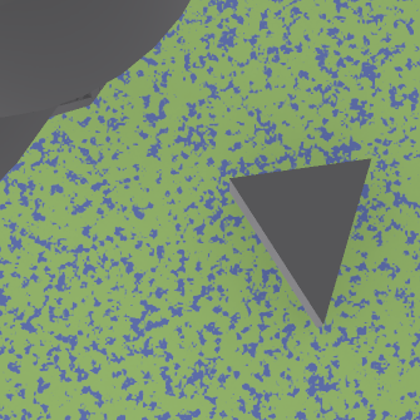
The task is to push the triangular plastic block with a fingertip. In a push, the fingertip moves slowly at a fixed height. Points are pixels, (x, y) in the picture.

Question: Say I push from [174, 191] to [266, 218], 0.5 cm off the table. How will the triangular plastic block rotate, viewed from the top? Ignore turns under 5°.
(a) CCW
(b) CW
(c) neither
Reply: b
